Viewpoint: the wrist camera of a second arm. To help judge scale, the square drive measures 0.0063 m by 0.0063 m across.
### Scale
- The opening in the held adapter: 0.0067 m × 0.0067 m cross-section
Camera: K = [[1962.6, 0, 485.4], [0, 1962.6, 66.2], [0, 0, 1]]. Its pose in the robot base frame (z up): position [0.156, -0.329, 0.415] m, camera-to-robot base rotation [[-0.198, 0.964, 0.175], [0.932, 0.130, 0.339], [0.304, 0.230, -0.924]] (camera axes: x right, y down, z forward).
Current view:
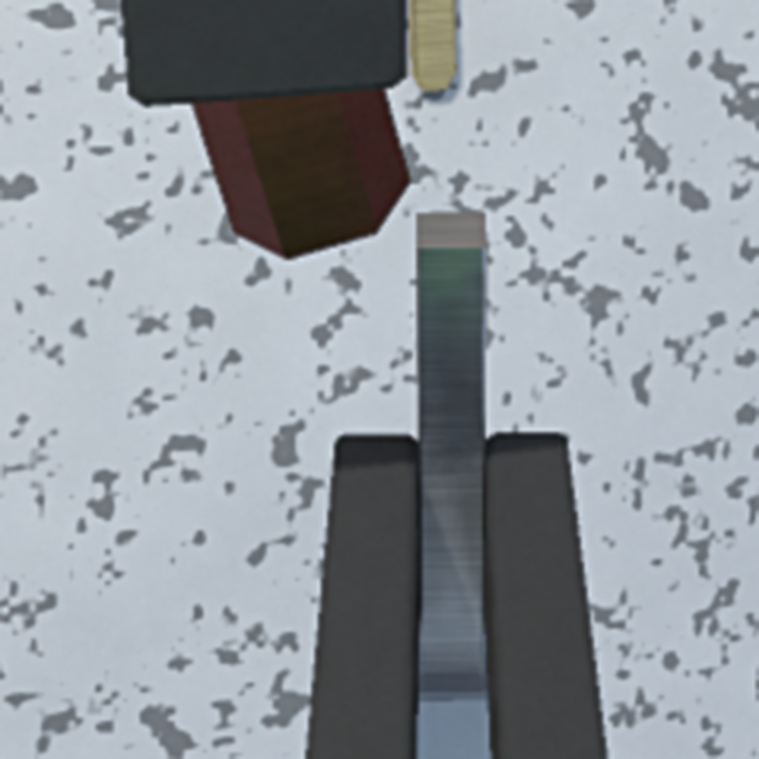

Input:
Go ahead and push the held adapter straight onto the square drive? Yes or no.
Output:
No. Swing the held adapter's tail end 13° right, pivoting on its leading end. Twist it 9° clockwise, as seen from its tail end. Move the held adapter 11 mm right and 5 mm to the far side. Then guide it straight on.
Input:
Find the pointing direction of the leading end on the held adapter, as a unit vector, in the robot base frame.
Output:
[0.87, 0.47, -0.13]
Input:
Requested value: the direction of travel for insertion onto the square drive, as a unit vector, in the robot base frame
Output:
[0.95, 0.26, -0.20]
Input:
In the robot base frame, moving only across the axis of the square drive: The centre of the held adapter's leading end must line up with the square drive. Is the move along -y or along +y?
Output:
+y
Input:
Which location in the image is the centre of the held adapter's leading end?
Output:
(323, 211)
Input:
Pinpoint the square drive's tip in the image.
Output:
(451, 229)
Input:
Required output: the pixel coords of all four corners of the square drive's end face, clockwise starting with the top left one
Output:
(415, 212), (485, 211), (487, 247), (415, 248)
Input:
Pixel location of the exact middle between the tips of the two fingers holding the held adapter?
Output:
(255, 22)
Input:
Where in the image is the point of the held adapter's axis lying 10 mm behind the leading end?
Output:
(293, 109)
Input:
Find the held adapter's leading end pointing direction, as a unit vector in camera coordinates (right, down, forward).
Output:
[0.22, 0.87, 0.43]
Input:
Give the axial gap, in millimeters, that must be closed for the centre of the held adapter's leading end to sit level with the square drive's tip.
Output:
5 mm
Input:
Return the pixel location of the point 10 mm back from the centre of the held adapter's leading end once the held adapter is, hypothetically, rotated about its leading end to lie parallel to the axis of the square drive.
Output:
(320, 106)
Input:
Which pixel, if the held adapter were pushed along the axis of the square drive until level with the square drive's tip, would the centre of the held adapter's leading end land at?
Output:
(325, 264)
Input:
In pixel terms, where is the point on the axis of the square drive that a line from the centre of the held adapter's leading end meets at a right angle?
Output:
(451, 177)
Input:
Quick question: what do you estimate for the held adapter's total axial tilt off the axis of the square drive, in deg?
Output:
13
